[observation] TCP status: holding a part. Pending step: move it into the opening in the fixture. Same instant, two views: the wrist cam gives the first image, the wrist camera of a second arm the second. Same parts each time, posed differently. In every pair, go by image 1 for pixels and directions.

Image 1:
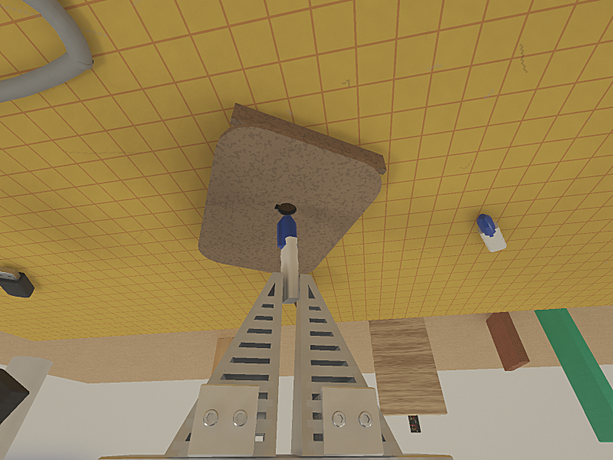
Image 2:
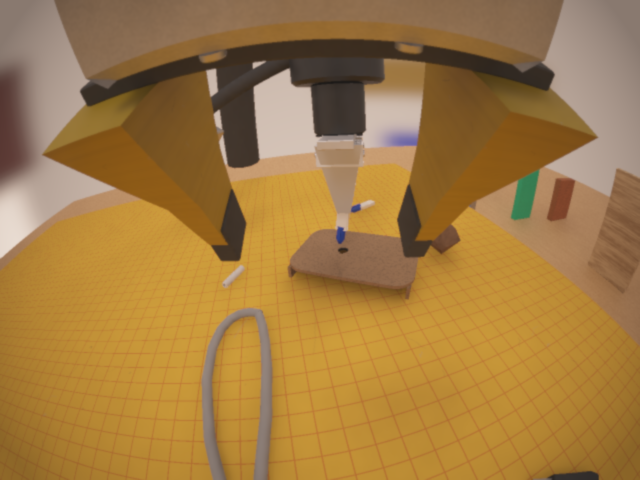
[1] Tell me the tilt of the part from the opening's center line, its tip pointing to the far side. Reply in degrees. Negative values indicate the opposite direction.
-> -8
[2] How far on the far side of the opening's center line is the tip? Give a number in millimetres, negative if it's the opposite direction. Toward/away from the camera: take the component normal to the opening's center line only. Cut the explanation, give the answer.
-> -2.9
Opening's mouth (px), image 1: (286, 209)
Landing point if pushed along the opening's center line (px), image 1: (288, 205)

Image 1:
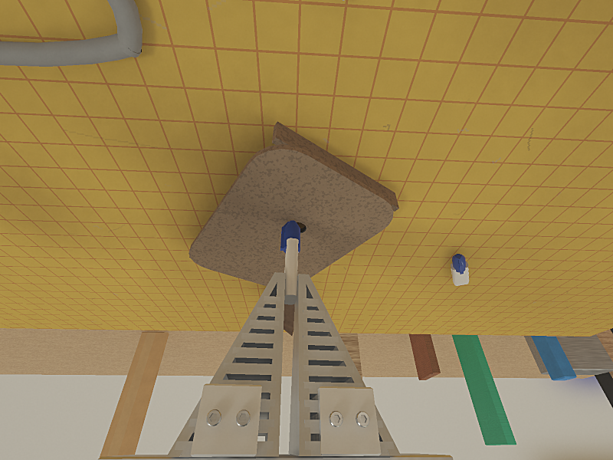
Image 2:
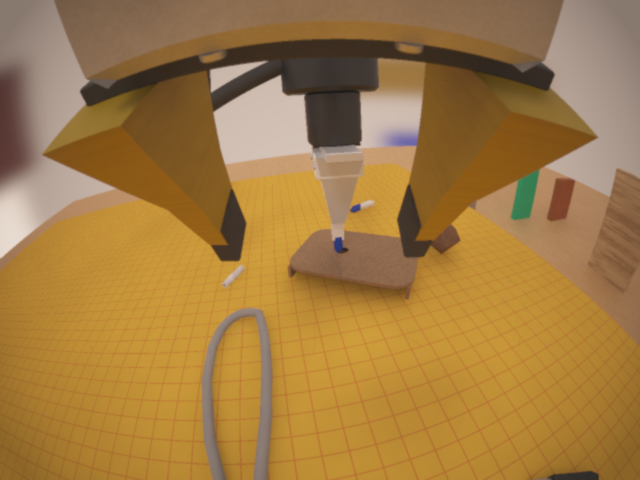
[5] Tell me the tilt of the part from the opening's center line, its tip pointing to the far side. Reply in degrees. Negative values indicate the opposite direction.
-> 0
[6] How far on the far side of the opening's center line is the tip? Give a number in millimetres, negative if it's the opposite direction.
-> -4.9
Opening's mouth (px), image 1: (296, 228)
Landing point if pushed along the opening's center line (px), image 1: (292, 222)

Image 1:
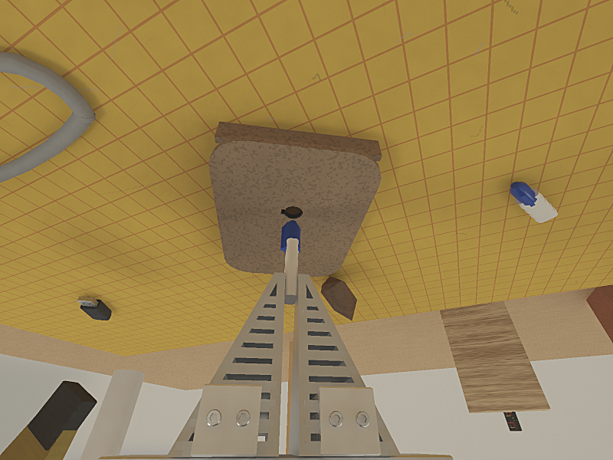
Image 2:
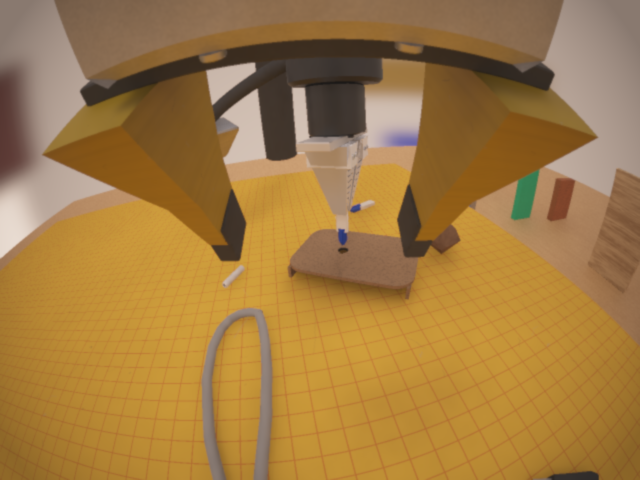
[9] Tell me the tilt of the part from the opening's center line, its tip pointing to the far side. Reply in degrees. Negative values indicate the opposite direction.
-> 0
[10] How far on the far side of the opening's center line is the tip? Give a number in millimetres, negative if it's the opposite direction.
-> 0.0
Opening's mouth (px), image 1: (293, 212)
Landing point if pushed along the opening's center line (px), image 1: (293, 212)

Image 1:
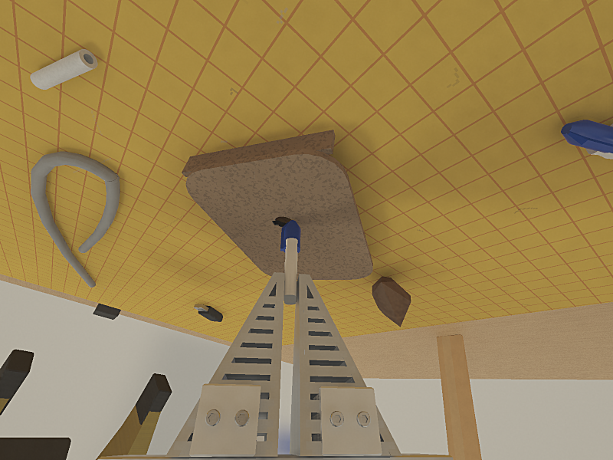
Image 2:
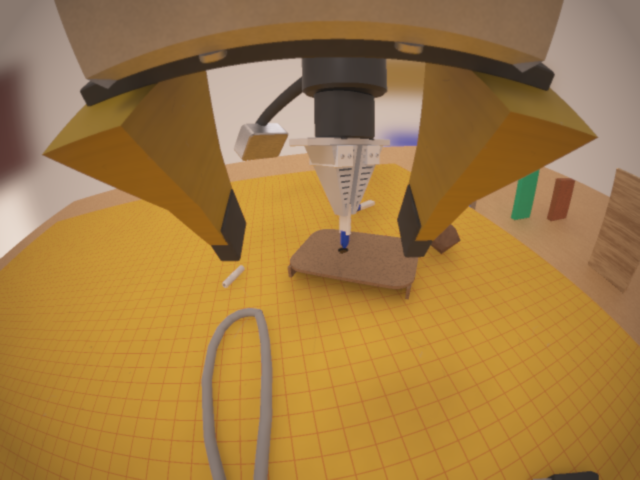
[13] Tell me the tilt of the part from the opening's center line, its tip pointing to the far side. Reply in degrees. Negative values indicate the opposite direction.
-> 5
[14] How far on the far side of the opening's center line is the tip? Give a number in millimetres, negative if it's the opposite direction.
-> -2.4
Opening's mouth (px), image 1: (284, 222)
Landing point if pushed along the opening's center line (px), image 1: (292, 221)

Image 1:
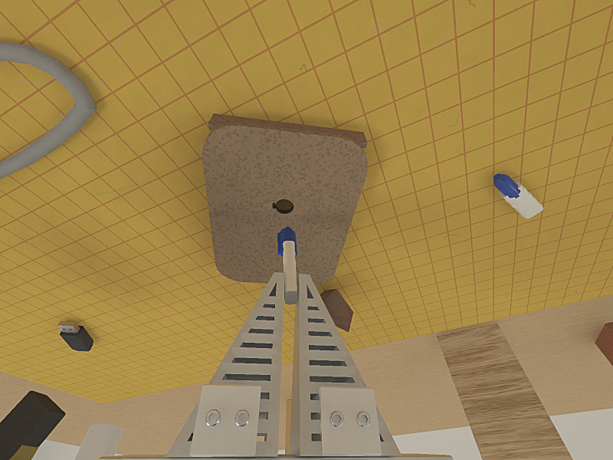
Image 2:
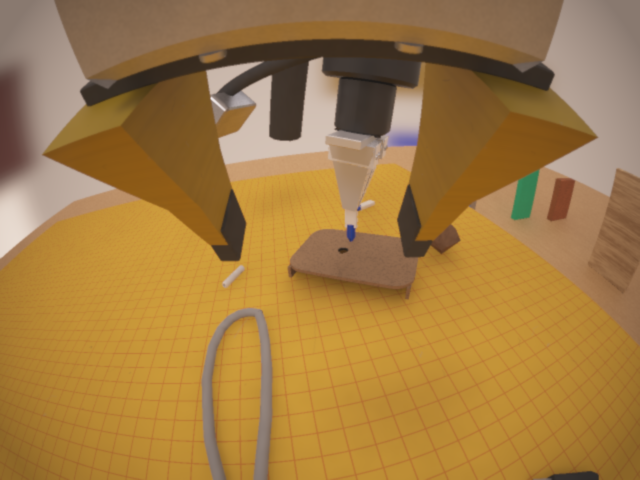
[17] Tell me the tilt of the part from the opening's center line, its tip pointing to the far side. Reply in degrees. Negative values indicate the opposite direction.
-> 0
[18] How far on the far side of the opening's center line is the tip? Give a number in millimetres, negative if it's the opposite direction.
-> 7.2
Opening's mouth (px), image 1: (284, 206)
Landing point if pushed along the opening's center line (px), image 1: (288, 217)

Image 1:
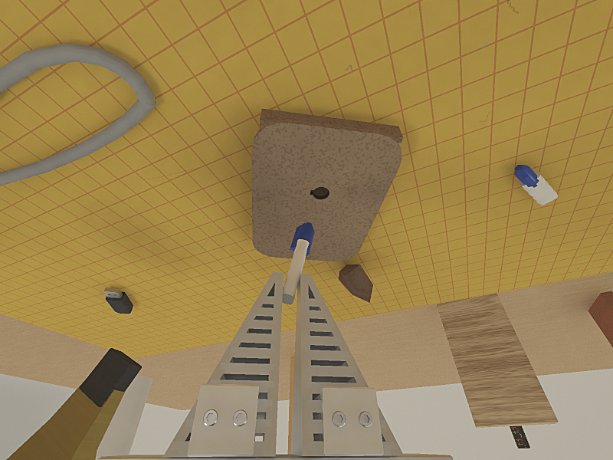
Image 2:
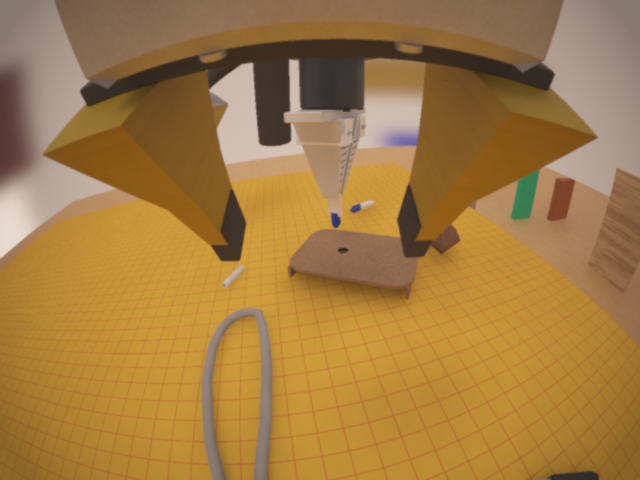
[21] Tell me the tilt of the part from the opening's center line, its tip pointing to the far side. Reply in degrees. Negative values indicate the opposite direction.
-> -1
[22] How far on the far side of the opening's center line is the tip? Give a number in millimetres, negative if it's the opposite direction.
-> -4.1
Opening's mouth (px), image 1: (320, 193)
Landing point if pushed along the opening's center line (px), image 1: (308, 188)
